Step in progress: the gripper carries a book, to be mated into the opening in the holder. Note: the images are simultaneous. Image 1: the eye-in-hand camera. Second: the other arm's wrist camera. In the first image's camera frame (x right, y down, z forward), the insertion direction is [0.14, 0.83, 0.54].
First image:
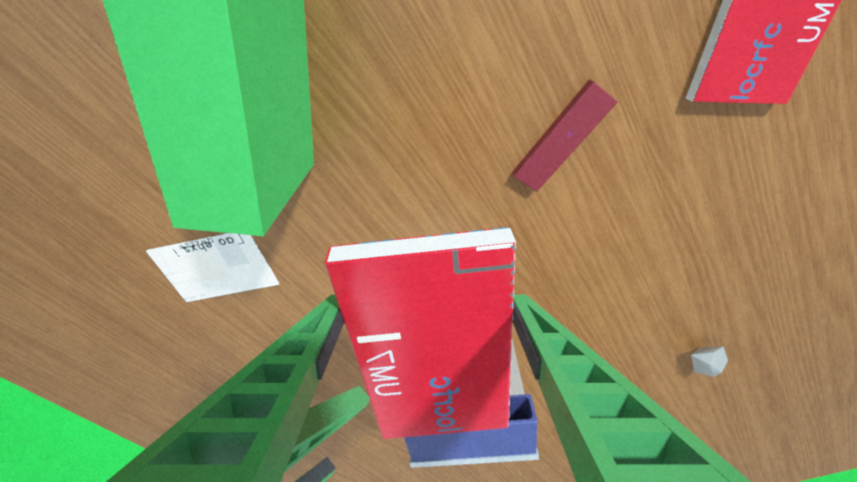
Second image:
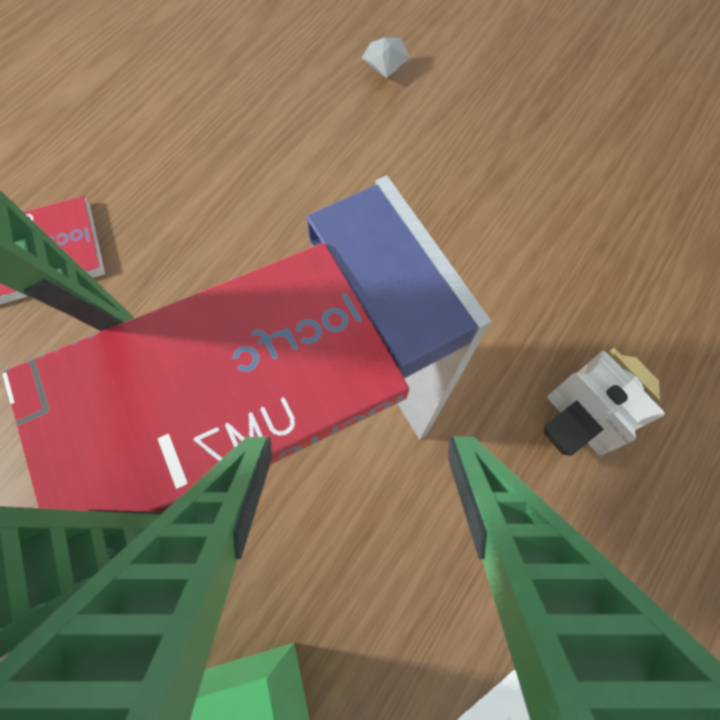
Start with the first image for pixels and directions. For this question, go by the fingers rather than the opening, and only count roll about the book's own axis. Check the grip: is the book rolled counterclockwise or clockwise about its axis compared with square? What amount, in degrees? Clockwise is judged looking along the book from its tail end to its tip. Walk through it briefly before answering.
Across its tip, its midline runs from (382, 429) to (506, 417)
Square in the fingers, that would run from (382, 427) to (507, 420)
So it's rolled about 2° counterclockwise
=> 2 degrees counterclockwise

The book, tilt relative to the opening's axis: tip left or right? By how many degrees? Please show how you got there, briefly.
Tip at (444, 423)
50 mm back along its center line: (434, 350)
If it were straight, that would be at (428, 347)
The difference has a component of 5.2 px right
At about 2.71 px/mm, that's 5.2 / 2.71 = 1.9 mm
Its tail end leans asin(1.9 / 50) = 2° that way, so its tip points left
=> 2 degrees left

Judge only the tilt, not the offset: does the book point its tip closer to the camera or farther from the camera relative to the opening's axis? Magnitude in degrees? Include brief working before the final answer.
Tip at (444, 423)
50 mm back along its center line: (434, 350)
If it were straight, that would be at (428, 347)
The difference has a component of 3.3 px closer to the camera
At about 2.12 px/mm, that's 3.3 / 2.12 = 1.6 mm
Its tail end leans asin(1.6 / 50) = 2° that way, so its tip points farther from the camera
=> 2 degrees farther

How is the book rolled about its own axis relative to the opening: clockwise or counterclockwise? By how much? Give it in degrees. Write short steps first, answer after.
Across its tip, its midline runs from (382, 429) to (506, 417)
Matched to the opening, that would run from (382, 426) to (507, 420)
So it's rolled about 3° counterclockwise
=> 3 degrees counterclockwise

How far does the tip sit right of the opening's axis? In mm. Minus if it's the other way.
-11.0

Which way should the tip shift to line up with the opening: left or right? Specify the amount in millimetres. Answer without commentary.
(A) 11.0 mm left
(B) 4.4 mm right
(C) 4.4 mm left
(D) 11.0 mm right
D

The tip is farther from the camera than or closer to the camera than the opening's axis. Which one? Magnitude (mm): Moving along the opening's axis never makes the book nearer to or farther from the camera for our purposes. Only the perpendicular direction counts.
4.3 mm closer
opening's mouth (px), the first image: (467, 412)
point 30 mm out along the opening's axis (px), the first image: (460, 369)
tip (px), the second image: (363, 317)
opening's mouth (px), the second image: (350, 297)
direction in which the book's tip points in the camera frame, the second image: [0.89, -0.41, 0.21]
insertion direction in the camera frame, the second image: [0.87, -0.45, 0.20]
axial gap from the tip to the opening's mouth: 1.4 mm
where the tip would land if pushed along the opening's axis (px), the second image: (367, 315)
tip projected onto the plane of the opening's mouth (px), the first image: (444, 425)
